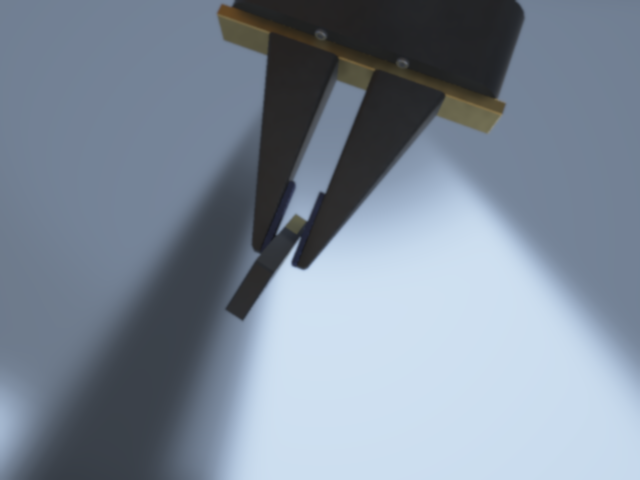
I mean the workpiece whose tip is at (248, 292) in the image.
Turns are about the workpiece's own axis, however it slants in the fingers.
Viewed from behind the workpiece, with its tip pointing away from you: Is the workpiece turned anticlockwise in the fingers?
yes
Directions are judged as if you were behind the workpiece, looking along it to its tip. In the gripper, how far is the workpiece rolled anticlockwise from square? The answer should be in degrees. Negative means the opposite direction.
13.5
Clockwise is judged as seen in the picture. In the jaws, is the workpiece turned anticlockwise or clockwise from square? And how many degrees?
clockwise, 13.5 deg
